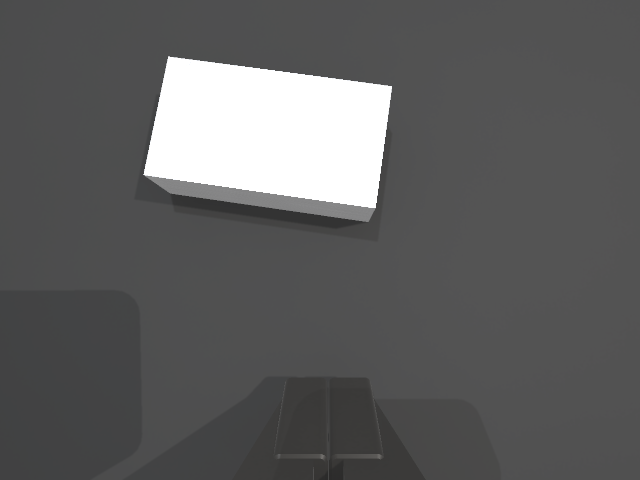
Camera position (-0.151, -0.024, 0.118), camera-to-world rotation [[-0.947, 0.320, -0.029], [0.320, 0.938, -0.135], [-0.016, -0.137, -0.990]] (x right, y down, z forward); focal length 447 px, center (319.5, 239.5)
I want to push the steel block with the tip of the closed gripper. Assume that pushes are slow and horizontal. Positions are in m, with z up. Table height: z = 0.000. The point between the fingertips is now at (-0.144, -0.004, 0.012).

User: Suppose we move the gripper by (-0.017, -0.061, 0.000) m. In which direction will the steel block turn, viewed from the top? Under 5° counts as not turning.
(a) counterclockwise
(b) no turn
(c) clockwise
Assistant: a
